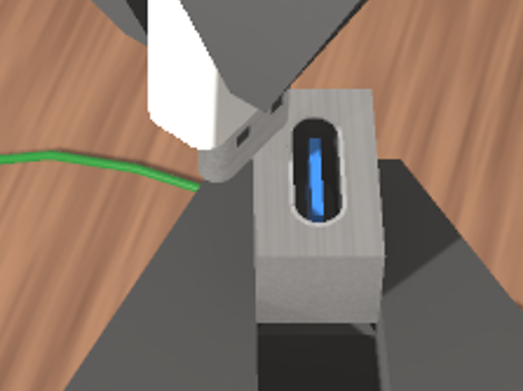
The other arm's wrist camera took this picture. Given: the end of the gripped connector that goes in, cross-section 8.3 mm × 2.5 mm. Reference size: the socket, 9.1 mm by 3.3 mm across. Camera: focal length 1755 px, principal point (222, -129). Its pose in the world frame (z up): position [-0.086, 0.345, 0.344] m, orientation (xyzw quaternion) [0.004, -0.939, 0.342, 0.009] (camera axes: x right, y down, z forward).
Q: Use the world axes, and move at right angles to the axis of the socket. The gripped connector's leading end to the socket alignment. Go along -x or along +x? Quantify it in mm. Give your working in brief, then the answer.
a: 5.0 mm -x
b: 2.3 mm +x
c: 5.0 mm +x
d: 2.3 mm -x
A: Move right ≈ 5.0 mm, along [-1.00, 0.05, 0.03]
Move farther from the camera ≈ 0.8 mm, along [-0.05, -0.99, -0.12]
x: 5.0 × -1.0 + 0.8 × -0.05 = -5.0 mm
Answer: a

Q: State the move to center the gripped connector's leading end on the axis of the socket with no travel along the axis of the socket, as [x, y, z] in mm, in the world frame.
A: [-5.1, -0.5, 0.0]

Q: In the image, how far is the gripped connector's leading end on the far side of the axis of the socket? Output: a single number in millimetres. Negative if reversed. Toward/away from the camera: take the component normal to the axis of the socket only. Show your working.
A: Tip at (243, 144), socket at (316, 168)
Gap along the axis ≈ 3.4 mm
Pushed straight in, it lands at (243, 175)
Its miss has a component of 9.2 px closer to the camera
Scale that way ≈ 11.66 px/mm
Offset = 9.2 / 11.66 = 0.8 mm
Answer: -0.8

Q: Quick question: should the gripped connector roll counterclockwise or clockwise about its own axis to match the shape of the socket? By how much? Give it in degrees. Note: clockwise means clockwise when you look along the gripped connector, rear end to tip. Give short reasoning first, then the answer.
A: Across its tip, its midline runs from (229, 135) to (258, 153)
Matched to the socket, that would run from (225, 144) to (262, 144)
So it's rolled about 39° clockwise
Answer: 39° counterclockwise

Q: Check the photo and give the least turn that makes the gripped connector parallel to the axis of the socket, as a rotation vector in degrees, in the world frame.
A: [-2, 1, 0]

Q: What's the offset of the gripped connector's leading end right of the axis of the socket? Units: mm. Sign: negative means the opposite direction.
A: -5.0

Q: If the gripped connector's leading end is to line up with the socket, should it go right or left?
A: Right

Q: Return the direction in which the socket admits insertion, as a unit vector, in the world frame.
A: [-0.02, 0.13, -0.99]

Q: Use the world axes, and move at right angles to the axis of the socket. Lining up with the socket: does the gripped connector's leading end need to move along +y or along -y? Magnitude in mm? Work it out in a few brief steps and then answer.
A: Move right ≈ 5.0 mm, along [-1.00, 0.05, 0.03]
Move farther from the camera ≈ 0.8 mm, along [-0.05, -0.99, -0.12]
y: 5.0 × 0.05 + 0.8 × -0.99 = -0.5 mm
Answer: 0.5 mm -y
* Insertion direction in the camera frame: [0.00, 0.73, 0.68]
